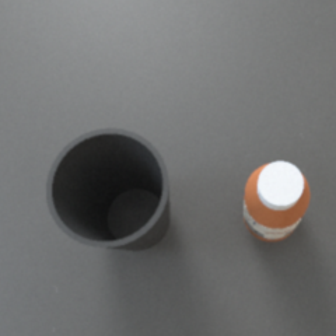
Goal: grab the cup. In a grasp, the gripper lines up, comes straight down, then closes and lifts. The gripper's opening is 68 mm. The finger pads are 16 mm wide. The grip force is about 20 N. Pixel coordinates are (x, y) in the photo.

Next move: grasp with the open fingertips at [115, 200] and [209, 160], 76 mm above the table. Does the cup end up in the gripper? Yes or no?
Yes
